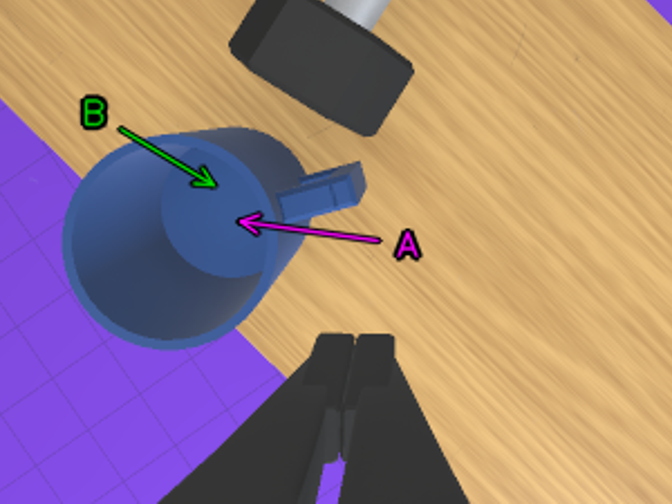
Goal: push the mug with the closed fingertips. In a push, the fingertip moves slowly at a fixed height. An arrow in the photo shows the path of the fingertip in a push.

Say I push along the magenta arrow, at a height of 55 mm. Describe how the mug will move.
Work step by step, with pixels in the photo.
The push goes from [378, 240] to [240, 221].
In the photo, it goes mostly left.
The center of mass is at [226, 214]. Projected to the push's height, it's at [217, 219].
The push's line passes through the center of mass.
Pushing left, through the center of mass, slides it with almost no turn.
Answer: It slides along with almost no turn.
